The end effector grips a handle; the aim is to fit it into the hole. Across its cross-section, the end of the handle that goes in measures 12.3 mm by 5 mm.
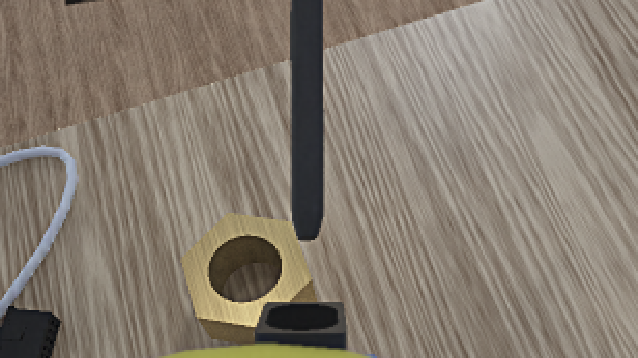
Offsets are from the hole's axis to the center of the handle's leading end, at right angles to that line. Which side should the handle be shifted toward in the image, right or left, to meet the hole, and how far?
Left, 1 mm
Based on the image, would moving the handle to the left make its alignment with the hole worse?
No
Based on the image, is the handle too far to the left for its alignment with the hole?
No
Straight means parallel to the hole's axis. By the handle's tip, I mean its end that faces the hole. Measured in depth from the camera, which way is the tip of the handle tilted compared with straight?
Toward the camera
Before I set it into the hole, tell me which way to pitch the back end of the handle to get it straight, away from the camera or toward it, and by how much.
Toward the camera by 14°
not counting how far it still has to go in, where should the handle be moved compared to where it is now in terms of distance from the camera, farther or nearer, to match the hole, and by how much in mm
nearer, 11 mm
